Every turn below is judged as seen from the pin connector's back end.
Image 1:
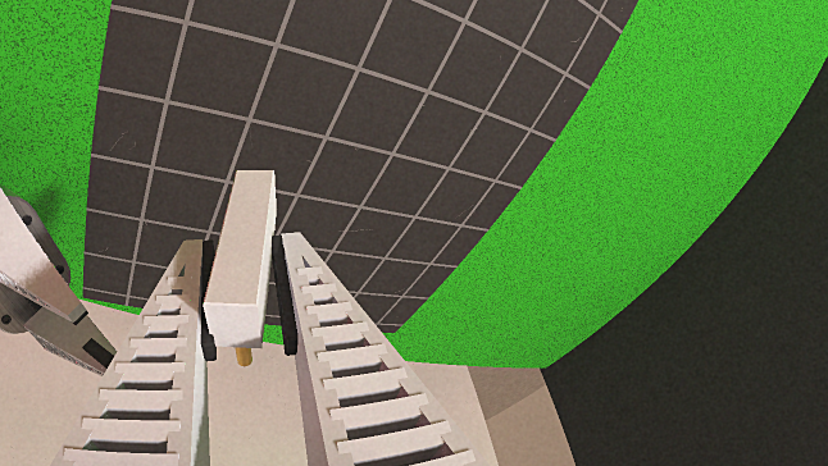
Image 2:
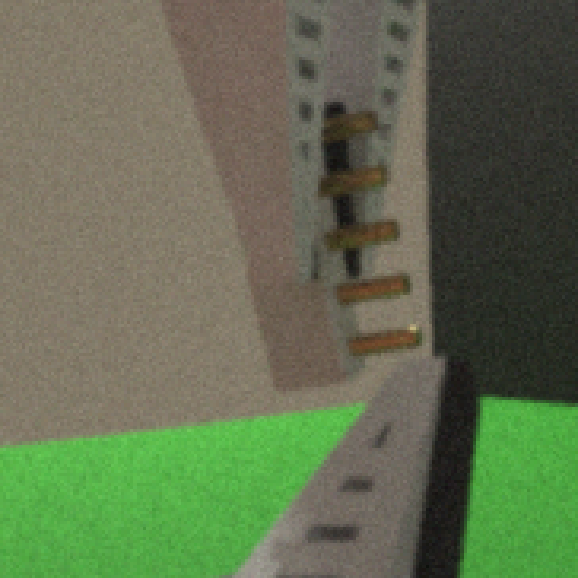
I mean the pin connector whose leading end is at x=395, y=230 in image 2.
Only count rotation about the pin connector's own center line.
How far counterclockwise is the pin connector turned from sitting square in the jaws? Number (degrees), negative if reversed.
-10

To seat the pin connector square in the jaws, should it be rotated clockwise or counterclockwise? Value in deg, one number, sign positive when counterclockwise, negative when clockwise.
10
